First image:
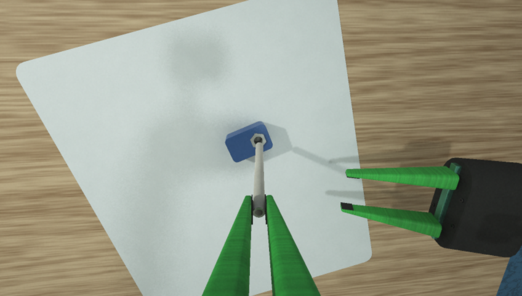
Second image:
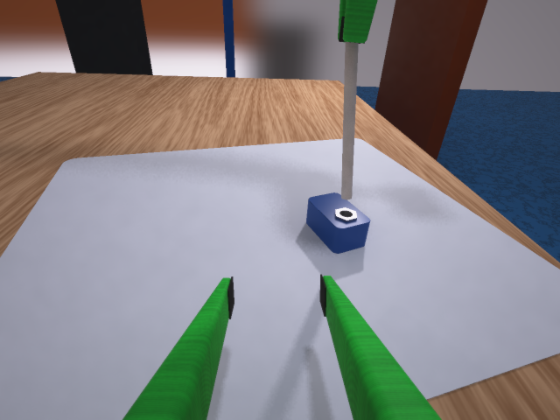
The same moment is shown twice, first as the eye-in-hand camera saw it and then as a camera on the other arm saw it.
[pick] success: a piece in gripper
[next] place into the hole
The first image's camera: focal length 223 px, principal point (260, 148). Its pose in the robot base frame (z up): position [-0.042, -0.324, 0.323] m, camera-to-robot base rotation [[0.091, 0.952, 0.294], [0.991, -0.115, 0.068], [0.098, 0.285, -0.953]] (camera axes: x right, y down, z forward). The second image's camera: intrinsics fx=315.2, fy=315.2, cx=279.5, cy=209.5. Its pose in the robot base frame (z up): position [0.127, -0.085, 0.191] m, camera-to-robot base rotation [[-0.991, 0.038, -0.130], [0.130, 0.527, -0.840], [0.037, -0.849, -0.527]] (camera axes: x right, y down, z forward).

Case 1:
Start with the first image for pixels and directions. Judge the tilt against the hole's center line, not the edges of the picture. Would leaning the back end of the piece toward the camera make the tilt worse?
No
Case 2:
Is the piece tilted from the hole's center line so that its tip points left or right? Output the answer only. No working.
right
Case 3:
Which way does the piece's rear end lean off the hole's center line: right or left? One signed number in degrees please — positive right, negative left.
-7
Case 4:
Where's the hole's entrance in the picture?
(258, 140)
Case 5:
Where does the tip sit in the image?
(259, 145)
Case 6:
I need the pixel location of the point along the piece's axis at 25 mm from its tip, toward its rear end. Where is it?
(259, 153)
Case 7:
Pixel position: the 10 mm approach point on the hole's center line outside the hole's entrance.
(258, 142)
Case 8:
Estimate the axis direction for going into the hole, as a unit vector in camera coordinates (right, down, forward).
[-0.10, -0.29, 0.95]
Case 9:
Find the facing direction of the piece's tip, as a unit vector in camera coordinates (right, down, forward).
[0.00, -0.38, 0.93]
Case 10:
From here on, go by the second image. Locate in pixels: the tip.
(346, 197)
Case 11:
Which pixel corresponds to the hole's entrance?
(346, 213)
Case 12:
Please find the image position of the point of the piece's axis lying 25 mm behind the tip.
(347, 169)
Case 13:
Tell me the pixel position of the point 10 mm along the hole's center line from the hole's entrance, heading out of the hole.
(347, 203)
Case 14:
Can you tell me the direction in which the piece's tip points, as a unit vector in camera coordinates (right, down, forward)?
[0.06, 0.89, 0.45]
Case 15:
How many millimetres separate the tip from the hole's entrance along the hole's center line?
16.2 mm
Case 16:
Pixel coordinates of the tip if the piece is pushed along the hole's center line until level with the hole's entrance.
(343, 213)
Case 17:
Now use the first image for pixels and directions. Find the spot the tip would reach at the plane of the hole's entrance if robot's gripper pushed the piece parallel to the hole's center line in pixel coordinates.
(258, 142)
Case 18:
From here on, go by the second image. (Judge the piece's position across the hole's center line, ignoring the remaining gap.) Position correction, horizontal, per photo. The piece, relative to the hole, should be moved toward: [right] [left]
Right
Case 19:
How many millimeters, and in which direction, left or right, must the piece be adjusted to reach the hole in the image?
1.9 mm, right
